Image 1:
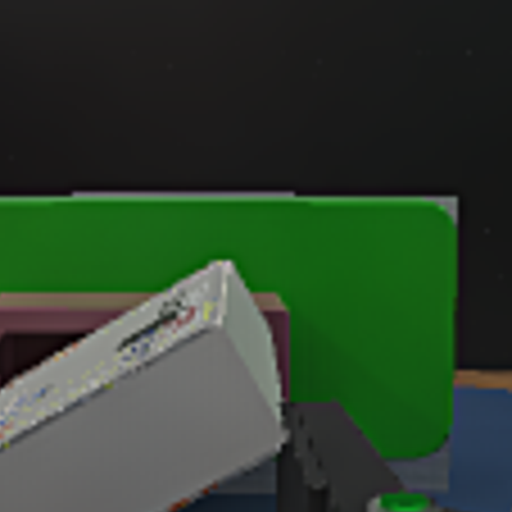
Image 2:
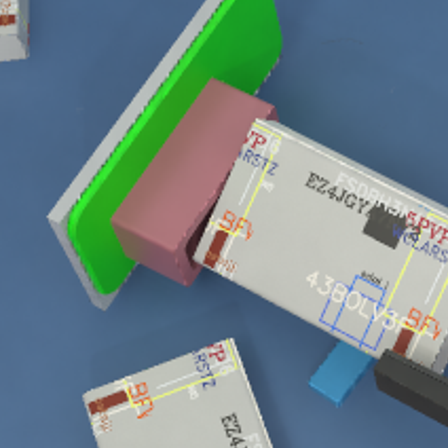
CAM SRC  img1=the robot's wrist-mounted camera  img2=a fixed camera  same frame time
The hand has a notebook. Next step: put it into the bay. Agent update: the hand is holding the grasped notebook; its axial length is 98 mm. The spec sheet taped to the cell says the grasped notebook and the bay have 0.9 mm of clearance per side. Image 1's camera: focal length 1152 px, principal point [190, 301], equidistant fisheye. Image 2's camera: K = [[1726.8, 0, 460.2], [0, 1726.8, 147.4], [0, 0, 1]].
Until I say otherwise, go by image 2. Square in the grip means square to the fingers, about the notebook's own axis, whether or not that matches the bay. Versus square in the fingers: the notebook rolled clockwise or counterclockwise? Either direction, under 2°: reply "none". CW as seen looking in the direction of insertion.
Counterclockwise
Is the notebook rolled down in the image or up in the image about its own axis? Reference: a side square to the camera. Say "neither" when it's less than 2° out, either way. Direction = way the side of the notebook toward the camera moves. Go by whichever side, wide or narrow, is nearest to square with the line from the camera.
Down
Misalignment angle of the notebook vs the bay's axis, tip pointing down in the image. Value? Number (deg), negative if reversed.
-2
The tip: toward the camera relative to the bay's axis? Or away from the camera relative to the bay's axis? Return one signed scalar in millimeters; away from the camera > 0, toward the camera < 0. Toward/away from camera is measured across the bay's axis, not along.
-4
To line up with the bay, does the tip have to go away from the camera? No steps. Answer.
Yes
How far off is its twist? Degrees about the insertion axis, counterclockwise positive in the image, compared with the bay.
+30
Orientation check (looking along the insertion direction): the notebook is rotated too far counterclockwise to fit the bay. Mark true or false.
True
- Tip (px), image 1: [134, 361]
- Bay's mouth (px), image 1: [130, 379]
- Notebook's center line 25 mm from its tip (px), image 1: [122, 383]
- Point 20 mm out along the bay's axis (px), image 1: [124, 398]
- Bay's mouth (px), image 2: [231, 196]
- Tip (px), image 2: [233, 190]
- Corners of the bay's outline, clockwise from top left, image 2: [269, 121], [277, 149], [193, 272], [183, 247]
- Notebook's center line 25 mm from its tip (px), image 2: [291, 220]
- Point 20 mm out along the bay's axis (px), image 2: [278, 219]
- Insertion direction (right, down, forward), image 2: [-0.88, -0.40, 0.27]
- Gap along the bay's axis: 1 mm
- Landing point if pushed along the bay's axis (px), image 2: [231, 189]
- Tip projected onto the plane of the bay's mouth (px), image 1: [134, 360]
